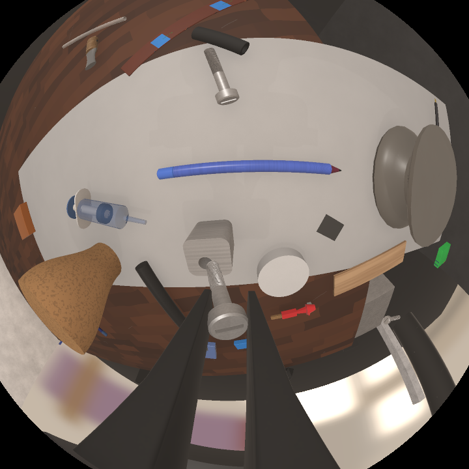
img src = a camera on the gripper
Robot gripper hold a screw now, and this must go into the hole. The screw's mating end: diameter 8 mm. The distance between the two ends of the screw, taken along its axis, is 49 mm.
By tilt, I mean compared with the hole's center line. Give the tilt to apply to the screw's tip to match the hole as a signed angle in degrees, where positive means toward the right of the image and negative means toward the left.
+13°
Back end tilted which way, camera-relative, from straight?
Toward the camera.
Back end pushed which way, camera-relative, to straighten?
Away from the camera.
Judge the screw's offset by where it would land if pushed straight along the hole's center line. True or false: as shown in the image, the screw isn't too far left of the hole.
True
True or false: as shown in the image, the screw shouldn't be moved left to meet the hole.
False
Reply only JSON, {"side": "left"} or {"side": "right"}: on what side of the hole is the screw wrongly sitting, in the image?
{"side": "right"}
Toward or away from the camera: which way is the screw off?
Toward the camera
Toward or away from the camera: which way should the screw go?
Away from the camera
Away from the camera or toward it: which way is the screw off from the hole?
toward
